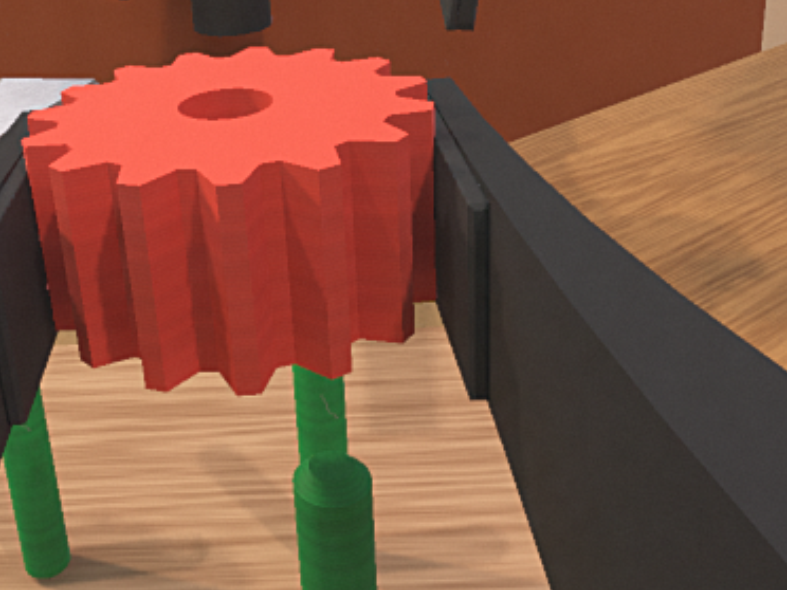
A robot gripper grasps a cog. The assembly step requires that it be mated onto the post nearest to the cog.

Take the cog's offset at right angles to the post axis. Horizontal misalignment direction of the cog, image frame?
left
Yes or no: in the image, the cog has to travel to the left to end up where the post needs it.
No
